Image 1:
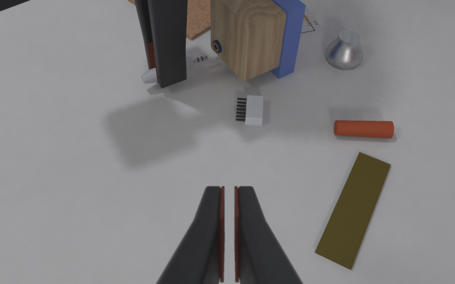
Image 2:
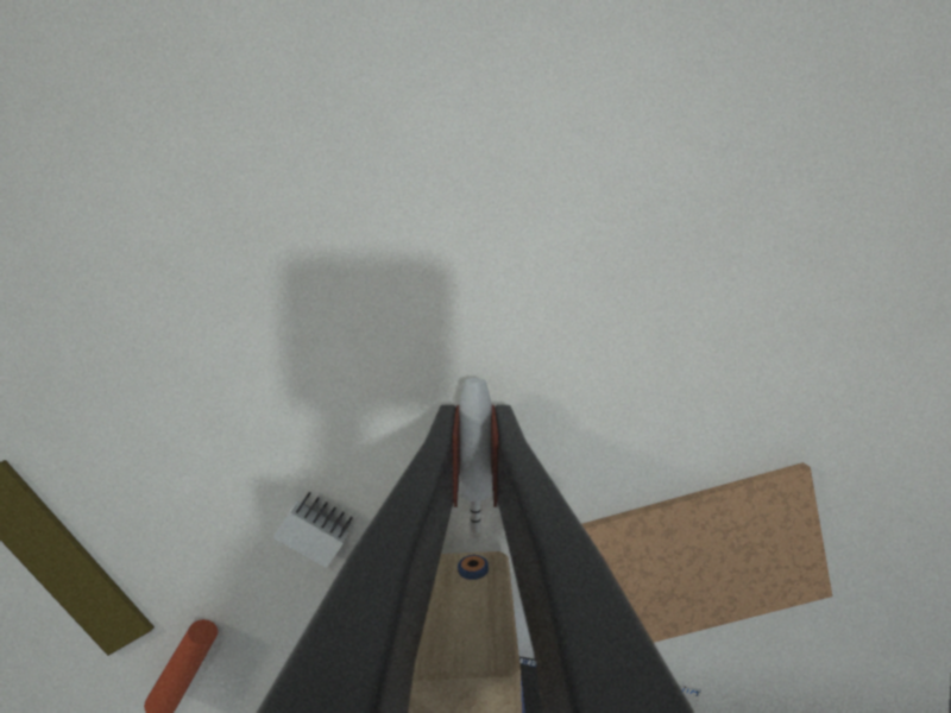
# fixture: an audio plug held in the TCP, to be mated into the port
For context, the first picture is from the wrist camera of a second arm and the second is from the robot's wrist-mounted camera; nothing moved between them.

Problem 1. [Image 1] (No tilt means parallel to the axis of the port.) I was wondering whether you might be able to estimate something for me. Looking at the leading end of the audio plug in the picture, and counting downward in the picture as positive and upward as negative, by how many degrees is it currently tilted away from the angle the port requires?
+2°
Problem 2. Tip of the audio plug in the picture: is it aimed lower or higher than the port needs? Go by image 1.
lower
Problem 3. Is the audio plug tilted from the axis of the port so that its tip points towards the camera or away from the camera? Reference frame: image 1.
Towards
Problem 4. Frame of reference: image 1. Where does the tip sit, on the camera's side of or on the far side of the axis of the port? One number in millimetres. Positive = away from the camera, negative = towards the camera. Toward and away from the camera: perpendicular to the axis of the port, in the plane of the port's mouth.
5.8
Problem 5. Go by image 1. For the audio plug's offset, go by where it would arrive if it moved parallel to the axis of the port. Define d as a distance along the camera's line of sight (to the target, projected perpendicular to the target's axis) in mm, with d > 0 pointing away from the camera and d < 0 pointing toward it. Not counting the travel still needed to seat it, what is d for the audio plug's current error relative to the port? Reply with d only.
5.8
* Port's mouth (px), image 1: (215, 47)
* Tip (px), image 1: (206, 56)
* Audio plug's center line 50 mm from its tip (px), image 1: (147, 77)
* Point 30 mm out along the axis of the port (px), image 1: (181, 60)
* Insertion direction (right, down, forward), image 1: [0.84, -0.41, 0.36]
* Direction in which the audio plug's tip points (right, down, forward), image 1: [0.86, -0.38, 0.33]
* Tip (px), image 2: (475, 531)
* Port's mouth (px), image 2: (473, 563)
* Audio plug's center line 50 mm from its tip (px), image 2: (475, 391)
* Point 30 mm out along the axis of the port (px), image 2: (468, 480)
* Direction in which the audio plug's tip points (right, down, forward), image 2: [0.00, 0.98, 0.21]
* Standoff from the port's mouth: 7.3 mm
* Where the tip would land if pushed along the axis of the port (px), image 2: (476, 550)
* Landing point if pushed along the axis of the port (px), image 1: (214, 53)
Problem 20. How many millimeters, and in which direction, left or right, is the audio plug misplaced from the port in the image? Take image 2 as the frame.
1.5 mm, right
